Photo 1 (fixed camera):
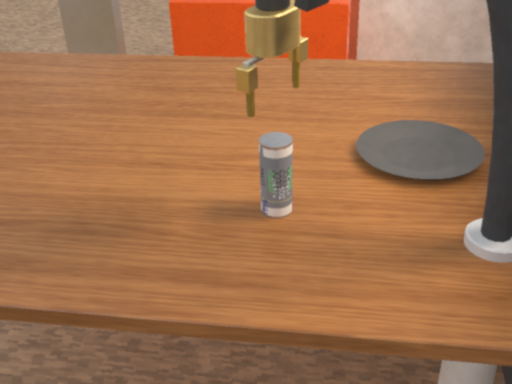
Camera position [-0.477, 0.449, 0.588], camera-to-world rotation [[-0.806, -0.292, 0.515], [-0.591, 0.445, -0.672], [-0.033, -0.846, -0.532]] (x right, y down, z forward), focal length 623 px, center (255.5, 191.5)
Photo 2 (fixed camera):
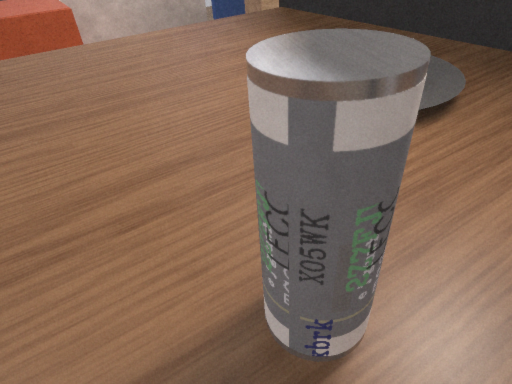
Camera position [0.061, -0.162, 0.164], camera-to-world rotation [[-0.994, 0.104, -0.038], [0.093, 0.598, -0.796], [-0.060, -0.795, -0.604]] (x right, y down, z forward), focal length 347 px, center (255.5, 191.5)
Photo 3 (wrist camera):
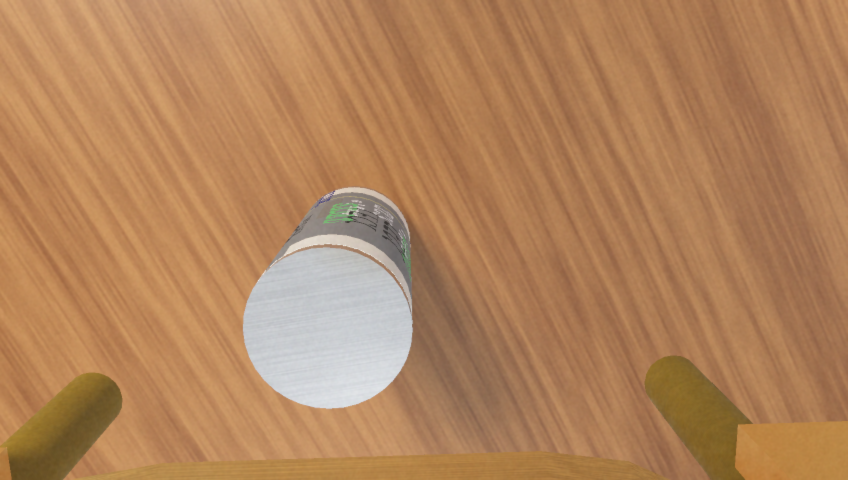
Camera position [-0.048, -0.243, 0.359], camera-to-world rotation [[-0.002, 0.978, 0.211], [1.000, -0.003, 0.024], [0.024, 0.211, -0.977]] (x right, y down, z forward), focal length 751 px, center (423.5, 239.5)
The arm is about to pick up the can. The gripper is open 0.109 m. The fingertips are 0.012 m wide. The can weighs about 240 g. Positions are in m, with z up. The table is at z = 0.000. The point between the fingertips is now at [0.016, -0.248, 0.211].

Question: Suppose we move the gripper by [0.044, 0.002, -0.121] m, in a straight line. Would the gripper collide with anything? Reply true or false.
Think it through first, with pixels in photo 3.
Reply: Path of the gripper's tip: [385, 387] to [401, 367]
Height above the table: 0.211 m to 0.089 m
Nothing is in the way.
Answer: false
